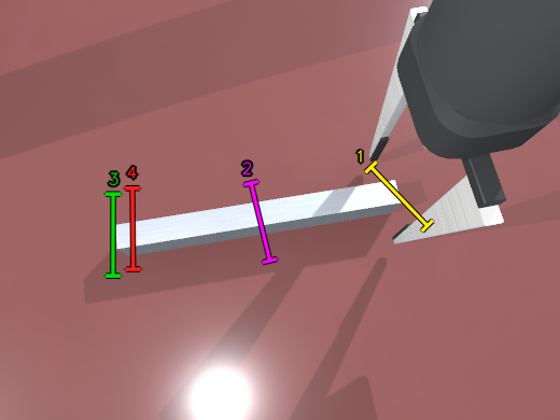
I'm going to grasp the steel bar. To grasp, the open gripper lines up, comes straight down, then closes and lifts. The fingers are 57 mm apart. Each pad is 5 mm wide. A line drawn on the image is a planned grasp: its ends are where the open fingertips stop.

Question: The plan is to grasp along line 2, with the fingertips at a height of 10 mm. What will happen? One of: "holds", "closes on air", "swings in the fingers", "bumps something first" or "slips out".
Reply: holds
